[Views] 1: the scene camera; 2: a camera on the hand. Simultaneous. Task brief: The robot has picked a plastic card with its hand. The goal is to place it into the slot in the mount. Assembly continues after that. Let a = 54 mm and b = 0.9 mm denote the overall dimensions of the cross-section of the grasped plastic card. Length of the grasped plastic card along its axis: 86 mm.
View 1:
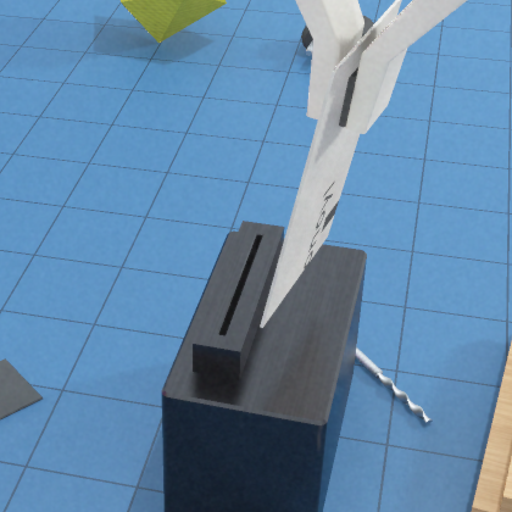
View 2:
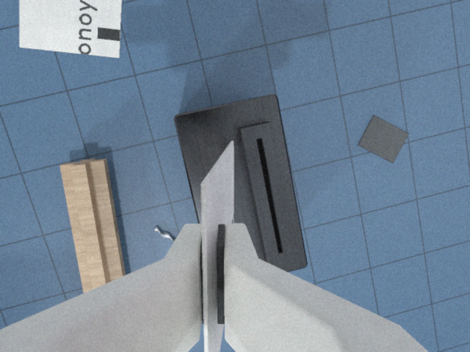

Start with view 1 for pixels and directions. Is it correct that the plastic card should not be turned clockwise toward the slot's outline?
Yes

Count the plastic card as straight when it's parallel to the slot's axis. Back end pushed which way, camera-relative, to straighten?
Away from the camera.

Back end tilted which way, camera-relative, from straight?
Toward the camera.

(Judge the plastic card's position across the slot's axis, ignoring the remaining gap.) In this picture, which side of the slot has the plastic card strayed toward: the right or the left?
It has strayed toward the right.

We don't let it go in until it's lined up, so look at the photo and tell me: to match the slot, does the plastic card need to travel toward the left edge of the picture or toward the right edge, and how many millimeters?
Toward the left edge, 16.8 mm

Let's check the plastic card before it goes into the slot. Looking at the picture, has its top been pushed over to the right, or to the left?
Right

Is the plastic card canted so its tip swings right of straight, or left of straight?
Left

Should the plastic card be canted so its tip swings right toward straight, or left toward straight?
Right

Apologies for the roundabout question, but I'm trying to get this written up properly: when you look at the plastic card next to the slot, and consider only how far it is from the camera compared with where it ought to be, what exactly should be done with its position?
Move it farther from the camera

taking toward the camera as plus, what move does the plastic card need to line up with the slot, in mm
-6.8 mm
